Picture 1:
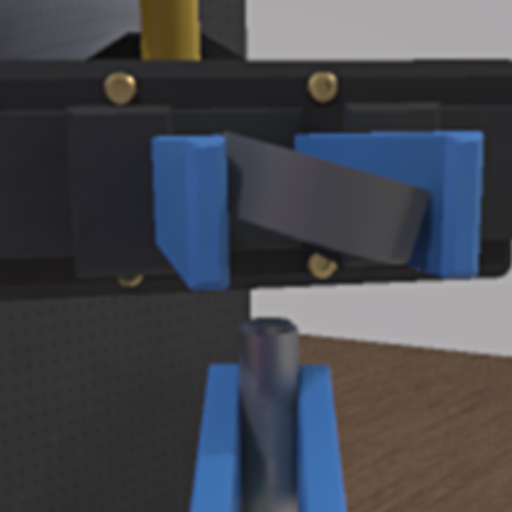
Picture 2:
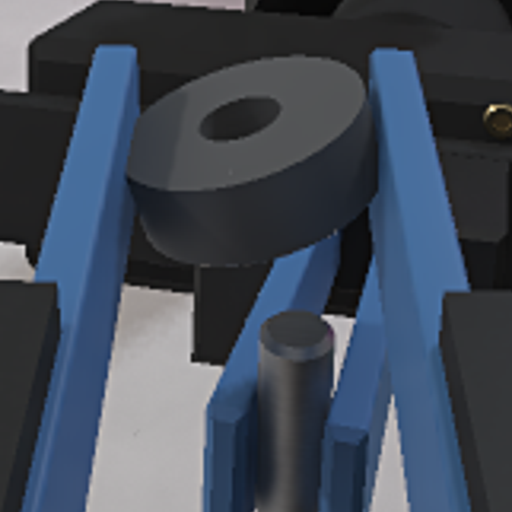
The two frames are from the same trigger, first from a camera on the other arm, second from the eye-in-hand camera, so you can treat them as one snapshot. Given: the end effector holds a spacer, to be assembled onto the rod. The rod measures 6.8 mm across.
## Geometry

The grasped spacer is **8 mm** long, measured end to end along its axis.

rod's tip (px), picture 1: (268, 321)
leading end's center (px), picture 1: (306, 233)
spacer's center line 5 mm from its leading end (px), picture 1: (319, 186)
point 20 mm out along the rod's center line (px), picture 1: (267, 140)
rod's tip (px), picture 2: (297, 328)
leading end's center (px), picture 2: (263, 192)
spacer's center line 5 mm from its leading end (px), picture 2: (248, 144)
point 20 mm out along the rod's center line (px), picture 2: (303, 130)
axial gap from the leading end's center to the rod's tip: 11 mm
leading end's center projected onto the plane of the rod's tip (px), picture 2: (262, 289)
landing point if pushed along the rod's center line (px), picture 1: (305, 331)
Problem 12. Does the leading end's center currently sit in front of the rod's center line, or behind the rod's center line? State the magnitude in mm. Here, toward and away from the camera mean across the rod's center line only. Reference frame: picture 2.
behind, 5 mm
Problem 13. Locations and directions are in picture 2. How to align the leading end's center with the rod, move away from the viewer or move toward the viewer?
toward
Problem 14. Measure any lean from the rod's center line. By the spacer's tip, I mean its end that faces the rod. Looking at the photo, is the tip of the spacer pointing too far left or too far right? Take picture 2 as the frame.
It's pointing too far right.
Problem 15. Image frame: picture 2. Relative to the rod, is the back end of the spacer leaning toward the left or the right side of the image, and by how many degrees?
Toward the left side, 16 degrees
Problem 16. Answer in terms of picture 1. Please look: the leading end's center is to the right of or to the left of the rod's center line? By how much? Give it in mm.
right, 4 mm
